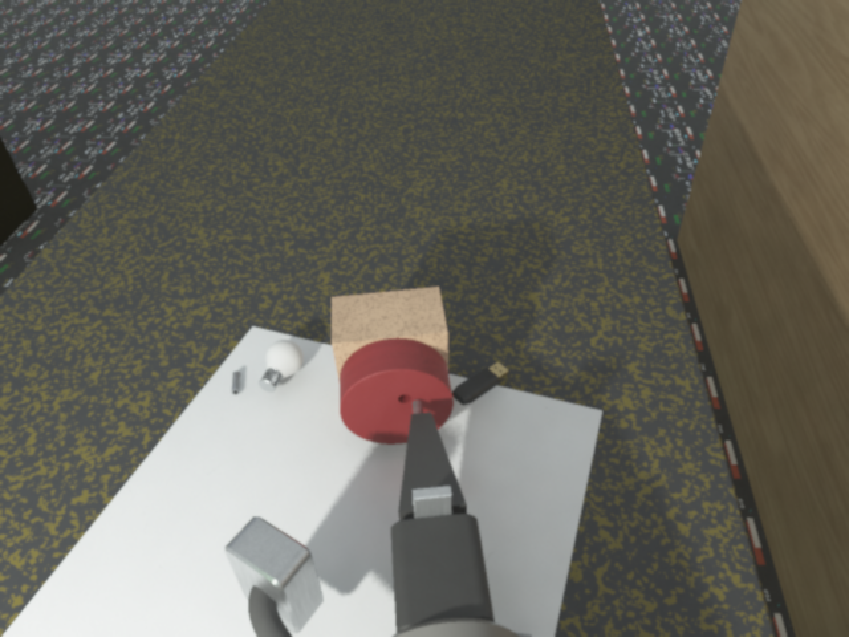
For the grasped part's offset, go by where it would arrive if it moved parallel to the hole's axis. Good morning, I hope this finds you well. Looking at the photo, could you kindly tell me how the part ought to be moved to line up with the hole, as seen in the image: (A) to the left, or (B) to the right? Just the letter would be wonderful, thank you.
A

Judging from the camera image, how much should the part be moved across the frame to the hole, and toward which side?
7.7 mm toward the left

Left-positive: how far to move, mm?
7.7 mm

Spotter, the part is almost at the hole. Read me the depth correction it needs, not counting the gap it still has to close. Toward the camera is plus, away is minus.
+3.8 mm

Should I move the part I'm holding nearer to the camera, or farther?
I should move it nearer.

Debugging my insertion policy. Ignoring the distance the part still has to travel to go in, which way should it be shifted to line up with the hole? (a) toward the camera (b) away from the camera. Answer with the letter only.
a
